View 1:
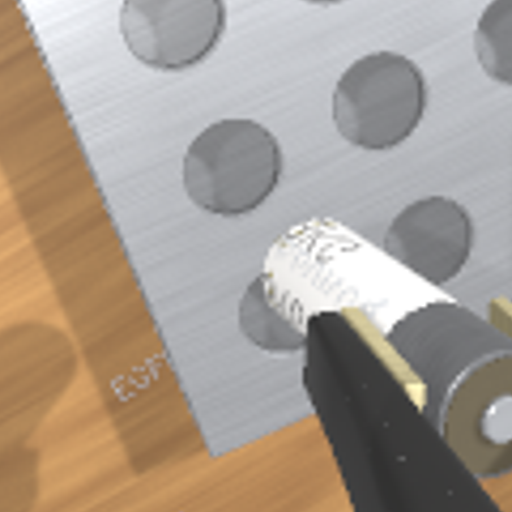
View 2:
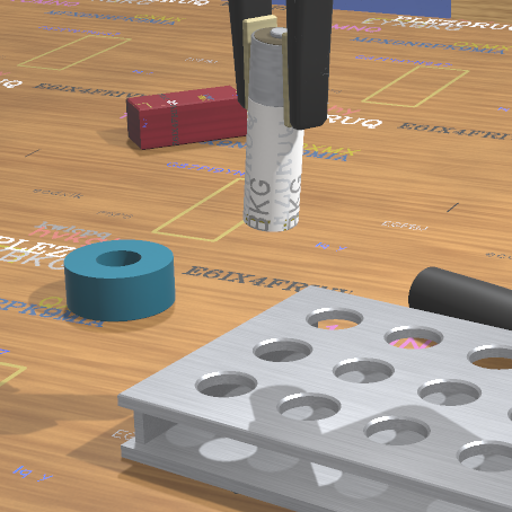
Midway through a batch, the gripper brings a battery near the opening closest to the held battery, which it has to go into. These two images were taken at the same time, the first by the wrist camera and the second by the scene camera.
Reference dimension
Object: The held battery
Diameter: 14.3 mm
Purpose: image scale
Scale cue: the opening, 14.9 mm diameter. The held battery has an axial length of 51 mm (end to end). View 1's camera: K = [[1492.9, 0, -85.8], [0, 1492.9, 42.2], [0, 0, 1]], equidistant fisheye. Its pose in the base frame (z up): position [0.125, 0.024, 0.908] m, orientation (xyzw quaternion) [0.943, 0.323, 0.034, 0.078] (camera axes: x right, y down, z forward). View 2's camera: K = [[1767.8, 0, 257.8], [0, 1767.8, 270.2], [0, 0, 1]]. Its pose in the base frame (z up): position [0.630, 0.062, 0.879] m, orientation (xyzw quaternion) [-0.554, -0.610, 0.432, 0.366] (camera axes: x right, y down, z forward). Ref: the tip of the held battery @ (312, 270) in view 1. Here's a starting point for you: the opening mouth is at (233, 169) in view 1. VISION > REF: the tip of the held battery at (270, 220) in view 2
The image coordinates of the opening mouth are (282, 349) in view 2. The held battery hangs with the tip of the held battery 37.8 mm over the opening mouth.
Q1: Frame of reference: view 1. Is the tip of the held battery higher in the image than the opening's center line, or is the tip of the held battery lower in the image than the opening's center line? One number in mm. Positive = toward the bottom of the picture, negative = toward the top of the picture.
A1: 3.8
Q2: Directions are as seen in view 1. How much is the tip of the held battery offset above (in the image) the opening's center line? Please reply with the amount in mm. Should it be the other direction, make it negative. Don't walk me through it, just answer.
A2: -3.8
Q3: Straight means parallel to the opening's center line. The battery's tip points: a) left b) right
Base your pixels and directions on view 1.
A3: a
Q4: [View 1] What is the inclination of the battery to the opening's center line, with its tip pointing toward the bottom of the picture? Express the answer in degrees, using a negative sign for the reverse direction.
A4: 1
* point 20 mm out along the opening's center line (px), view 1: (265, 205)
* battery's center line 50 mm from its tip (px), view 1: (500, 416)
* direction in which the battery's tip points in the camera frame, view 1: [-0.14, -0.16, 0.98]
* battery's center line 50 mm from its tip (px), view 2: (280, 35)
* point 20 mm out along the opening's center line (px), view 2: (280, 279)
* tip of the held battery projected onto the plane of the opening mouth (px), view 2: (274, 355)
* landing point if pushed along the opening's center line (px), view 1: (246, 193)
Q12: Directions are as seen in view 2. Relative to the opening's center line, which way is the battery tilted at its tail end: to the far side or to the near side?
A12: near side
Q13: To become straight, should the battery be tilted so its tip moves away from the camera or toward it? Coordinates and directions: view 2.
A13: It should be tilted so its tip moves toward the camera.
